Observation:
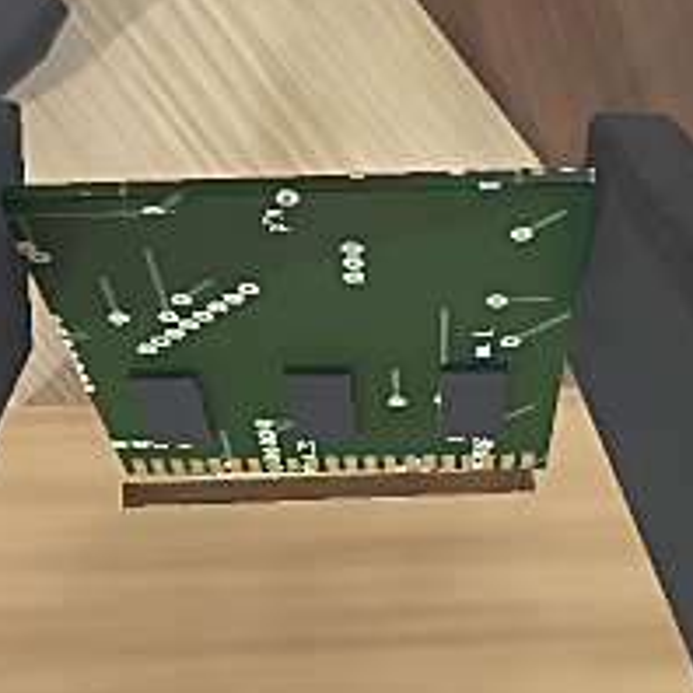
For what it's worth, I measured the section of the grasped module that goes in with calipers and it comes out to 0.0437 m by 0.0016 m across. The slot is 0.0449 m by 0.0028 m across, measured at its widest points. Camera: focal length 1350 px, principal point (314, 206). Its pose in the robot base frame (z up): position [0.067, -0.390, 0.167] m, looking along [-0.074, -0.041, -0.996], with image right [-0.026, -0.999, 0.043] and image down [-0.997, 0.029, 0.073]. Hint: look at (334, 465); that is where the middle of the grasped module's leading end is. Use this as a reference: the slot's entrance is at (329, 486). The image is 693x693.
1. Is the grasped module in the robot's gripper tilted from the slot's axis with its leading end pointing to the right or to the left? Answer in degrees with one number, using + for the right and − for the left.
5
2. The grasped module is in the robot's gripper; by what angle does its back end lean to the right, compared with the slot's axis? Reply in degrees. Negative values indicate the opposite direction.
-5
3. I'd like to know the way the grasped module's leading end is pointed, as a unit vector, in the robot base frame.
[-0.61, -0.09, -0.78]
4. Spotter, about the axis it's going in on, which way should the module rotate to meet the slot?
Counterclockwise
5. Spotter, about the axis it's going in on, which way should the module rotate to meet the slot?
Counterclockwise
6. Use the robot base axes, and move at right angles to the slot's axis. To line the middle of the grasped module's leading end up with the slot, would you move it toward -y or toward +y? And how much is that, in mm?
0.4 mm +y
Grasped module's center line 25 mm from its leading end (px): (317, 354)
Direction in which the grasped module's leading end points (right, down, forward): [0.07, 0.55, 0.83]
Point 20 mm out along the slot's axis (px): (335, 407)
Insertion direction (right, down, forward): [-0.02, 0.55, 0.84]
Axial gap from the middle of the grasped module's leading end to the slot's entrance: 6.2 mm
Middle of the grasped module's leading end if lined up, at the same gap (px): (331, 464)
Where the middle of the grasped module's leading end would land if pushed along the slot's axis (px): (333, 487)
